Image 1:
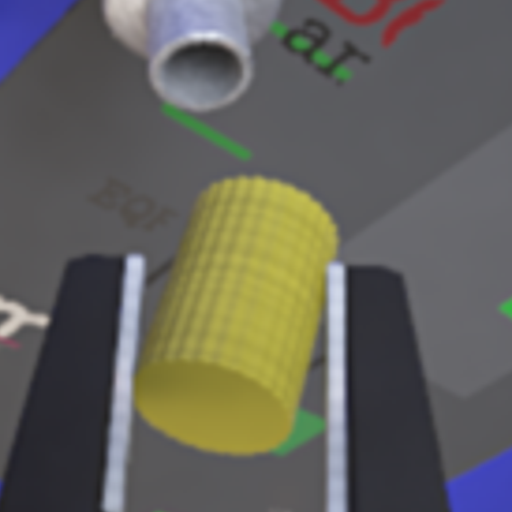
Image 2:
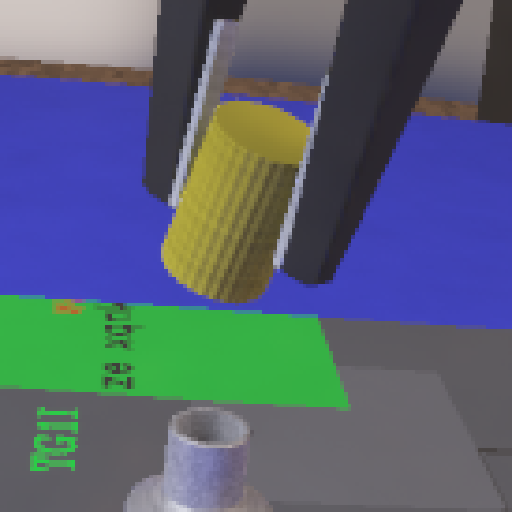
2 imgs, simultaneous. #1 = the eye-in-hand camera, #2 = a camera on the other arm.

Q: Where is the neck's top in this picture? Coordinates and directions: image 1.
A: (201, 74)
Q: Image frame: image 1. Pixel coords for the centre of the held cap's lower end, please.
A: (264, 230)
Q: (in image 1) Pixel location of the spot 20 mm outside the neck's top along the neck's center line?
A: (214, 183)
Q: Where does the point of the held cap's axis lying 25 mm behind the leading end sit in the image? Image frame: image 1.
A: (211, 402)
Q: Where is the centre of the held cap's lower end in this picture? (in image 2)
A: (214, 267)
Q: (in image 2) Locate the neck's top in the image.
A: (210, 426)
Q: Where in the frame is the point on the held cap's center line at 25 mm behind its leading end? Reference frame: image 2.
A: (269, 136)
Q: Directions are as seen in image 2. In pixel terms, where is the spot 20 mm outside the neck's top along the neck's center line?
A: (224, 315)
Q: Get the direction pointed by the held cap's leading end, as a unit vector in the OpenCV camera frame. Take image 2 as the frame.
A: [-0.28, 0.77, 0.57]
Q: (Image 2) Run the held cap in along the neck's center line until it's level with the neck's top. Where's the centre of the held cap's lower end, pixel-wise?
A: (198, 409)
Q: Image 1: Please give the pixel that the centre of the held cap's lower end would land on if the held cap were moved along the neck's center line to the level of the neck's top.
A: (242, 87)
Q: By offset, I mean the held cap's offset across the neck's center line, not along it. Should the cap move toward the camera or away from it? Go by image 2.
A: toward
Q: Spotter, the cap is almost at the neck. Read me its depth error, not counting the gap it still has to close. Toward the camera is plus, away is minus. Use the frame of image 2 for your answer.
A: -6 mm
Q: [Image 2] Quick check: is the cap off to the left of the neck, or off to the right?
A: It's off to the left.
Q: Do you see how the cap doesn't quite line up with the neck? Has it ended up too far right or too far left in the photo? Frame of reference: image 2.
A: It's ended up too far left.
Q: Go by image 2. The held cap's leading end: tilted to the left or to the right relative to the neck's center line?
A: left
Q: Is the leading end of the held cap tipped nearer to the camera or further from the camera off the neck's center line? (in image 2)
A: further
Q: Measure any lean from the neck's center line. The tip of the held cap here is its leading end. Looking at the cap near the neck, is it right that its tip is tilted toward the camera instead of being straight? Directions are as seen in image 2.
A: No
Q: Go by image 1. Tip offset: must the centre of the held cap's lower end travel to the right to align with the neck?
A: no
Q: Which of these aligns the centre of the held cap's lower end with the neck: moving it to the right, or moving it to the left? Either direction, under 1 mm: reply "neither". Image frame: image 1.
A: left
